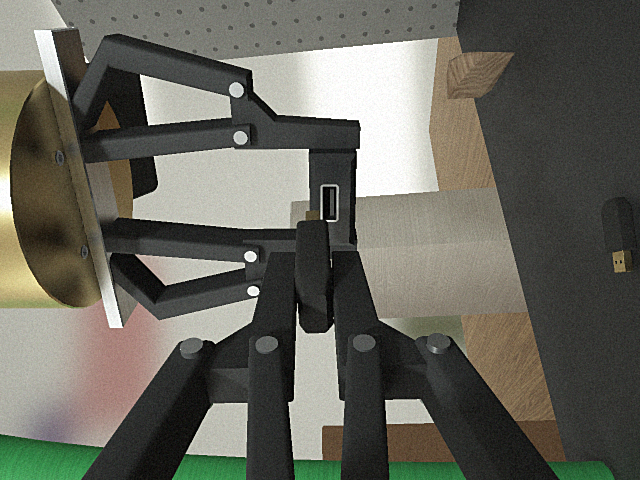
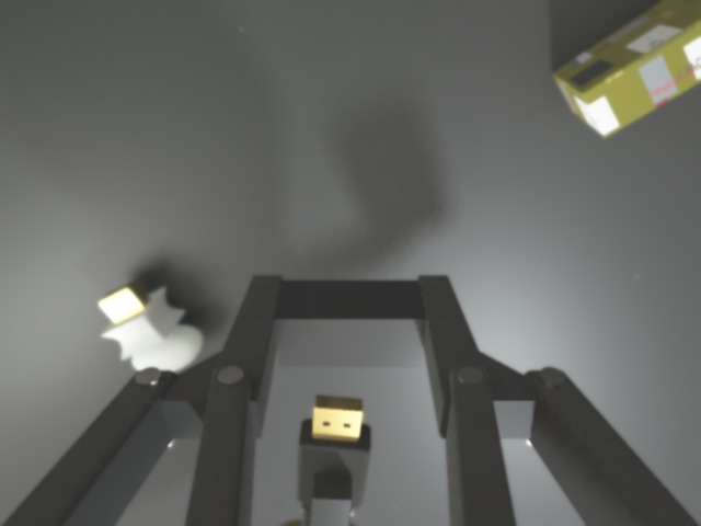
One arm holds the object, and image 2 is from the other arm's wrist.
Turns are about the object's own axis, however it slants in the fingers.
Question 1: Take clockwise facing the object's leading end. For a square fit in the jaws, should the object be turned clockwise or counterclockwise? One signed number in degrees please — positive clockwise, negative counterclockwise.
-2
